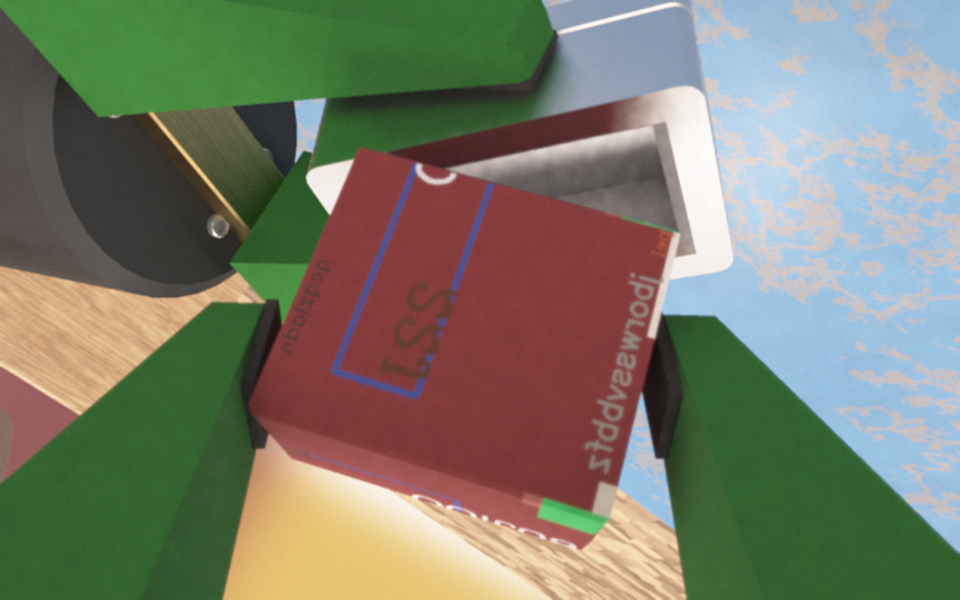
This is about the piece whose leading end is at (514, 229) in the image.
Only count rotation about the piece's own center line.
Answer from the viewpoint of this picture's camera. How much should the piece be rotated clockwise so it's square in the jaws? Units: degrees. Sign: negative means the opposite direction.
2

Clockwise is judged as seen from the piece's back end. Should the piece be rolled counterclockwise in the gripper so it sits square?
No

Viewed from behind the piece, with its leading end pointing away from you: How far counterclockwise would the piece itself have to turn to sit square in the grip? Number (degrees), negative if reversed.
-2
